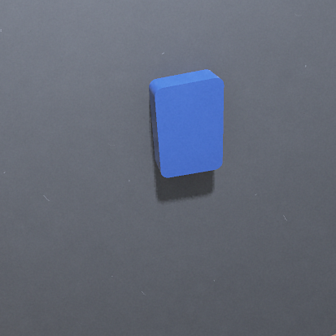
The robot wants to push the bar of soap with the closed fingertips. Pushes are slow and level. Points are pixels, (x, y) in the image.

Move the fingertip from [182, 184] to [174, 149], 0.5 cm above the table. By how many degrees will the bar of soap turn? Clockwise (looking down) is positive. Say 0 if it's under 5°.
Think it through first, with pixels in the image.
In the image, it goes mostly up.
The center of mass is at [186, 125].
The push's line passes left of the center of mass.
Pushing up, left of the center of mass, turns it clockwise.
Answer: 11
